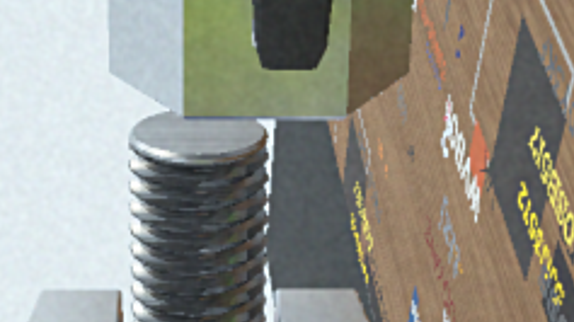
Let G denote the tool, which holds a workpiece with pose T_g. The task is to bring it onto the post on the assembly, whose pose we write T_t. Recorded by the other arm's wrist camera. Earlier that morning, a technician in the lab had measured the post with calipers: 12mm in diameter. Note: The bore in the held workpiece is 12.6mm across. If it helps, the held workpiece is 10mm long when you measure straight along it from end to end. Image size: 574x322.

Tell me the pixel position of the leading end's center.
[259, 76]

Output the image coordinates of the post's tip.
[198, 130]

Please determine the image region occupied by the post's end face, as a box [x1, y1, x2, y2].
[129, 107, 268, 155]

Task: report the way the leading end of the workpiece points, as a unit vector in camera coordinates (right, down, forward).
[0.00, 0.91, 0.40]

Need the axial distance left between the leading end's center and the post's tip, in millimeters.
7.9

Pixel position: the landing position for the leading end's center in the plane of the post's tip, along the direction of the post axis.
[257, 175]

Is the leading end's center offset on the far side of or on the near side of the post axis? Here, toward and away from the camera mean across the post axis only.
Near side

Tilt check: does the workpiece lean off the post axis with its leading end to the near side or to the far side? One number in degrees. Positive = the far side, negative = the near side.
0

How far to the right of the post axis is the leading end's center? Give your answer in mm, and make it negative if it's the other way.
4.7

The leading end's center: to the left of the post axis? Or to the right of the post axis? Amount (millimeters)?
4.7 mm right

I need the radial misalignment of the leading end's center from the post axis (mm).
10.8
